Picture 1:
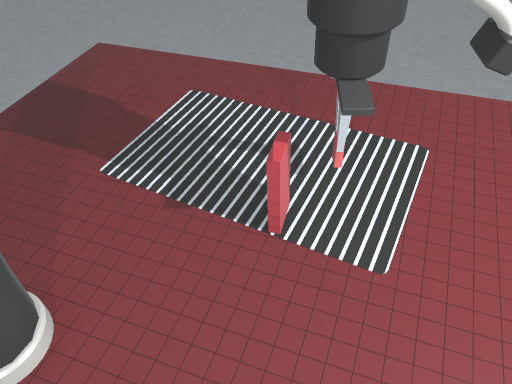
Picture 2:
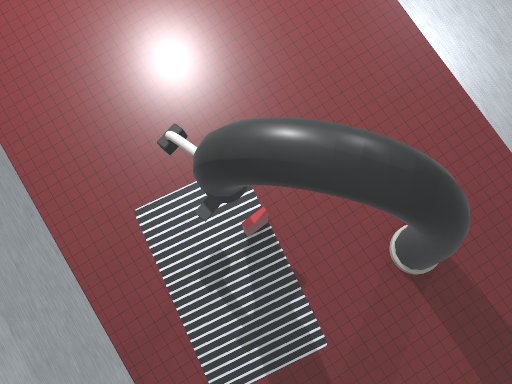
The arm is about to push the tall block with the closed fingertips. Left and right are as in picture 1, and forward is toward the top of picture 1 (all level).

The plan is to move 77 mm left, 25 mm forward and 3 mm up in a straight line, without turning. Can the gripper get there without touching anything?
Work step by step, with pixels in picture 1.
Path of the gripper's tip: (336, 161) to (256, 145)
Height above the table: 82 mm to 85 mm
After 43 mm, a finger hits the tall block at (290, 133).
Answer: No.
